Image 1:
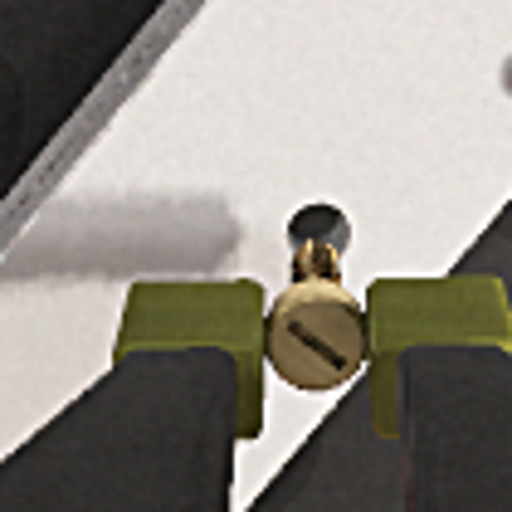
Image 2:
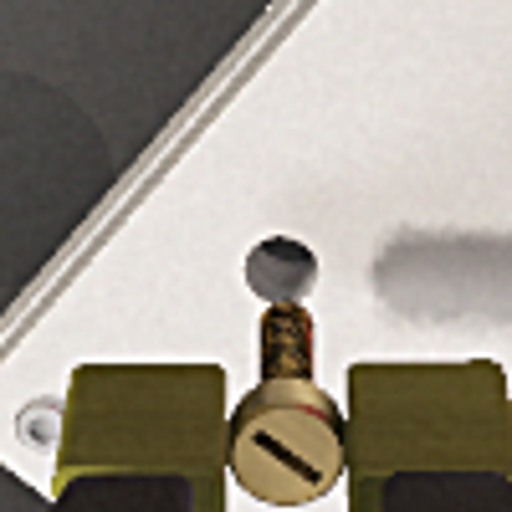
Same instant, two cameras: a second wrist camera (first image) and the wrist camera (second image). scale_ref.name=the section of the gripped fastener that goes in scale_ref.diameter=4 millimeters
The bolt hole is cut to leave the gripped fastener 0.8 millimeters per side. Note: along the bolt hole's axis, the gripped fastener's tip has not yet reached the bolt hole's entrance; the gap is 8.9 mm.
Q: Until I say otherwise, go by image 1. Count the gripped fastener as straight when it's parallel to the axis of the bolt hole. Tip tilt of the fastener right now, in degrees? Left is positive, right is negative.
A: -5.3°
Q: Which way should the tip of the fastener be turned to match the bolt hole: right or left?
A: Left
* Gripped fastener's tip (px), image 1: [315, 263]
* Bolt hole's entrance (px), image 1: [318, 234]
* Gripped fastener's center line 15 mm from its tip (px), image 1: [316, 322]
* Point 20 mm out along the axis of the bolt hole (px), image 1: [345, 307]
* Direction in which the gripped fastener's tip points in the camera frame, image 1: [-0.02, -0.28, 0.96]
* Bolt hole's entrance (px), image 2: [281, 271]
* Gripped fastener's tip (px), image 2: [286, 324]
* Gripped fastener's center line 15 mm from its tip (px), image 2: [286, 421]
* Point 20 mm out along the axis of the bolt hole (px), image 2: [253, 392]
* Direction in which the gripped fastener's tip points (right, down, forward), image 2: [0.04, -0.49, 0.87]
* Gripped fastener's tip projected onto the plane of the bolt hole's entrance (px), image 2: [297, 273]
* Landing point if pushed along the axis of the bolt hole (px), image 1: [305, 233]
